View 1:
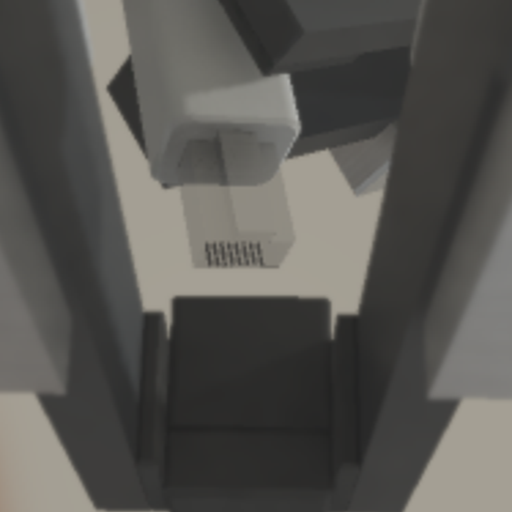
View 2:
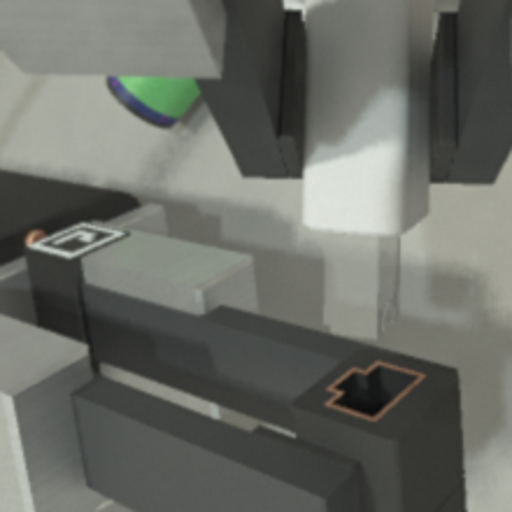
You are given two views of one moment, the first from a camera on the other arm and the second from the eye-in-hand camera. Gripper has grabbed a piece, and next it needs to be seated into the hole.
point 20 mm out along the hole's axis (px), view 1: (253, 189)
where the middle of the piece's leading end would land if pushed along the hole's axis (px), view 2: (370, 384)
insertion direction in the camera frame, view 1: [-0.02, 0.93, -0.36]
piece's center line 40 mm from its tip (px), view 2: (371, 44)
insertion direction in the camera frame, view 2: [0.09, 0.97, 0.24]
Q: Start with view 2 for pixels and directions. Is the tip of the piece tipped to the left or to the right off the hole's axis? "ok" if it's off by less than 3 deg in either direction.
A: left
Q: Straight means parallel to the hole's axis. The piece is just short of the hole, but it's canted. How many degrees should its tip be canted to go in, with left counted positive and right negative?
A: -6°
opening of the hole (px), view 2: (376, 389)
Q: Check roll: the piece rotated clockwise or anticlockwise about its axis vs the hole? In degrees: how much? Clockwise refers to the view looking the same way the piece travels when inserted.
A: anticlockwise, 17 deg
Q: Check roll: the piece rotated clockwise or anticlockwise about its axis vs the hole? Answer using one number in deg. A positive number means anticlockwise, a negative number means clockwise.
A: 17
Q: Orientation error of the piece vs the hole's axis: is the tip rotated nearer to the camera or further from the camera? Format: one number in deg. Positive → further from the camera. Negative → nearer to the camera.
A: -9
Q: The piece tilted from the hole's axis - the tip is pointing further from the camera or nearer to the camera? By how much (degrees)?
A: nearer, 9 deg
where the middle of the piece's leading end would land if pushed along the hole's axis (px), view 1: (243, 323)
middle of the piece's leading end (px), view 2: (365, 325)
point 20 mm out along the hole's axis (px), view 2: (365, 260)
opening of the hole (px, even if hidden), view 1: (250, 329)
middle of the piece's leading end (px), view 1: (244, 256)
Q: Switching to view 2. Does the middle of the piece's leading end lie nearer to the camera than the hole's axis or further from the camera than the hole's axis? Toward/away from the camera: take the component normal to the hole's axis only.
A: further
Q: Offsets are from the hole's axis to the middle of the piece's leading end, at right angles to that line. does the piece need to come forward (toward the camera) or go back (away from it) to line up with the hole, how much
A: forward, 2 mm
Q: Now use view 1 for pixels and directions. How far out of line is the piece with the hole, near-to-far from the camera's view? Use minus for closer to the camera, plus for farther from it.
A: -2 mm
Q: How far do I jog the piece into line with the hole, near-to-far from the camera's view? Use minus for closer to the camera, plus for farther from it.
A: +2 mm
